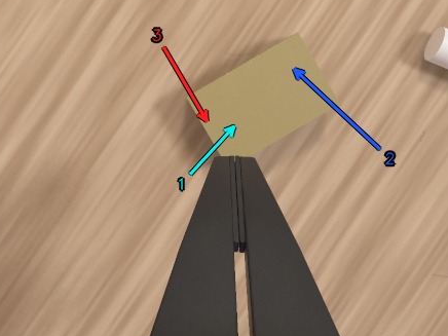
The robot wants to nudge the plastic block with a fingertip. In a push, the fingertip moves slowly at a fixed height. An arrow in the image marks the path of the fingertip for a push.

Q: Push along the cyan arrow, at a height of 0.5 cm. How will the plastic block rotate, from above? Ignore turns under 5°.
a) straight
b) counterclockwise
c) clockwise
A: a
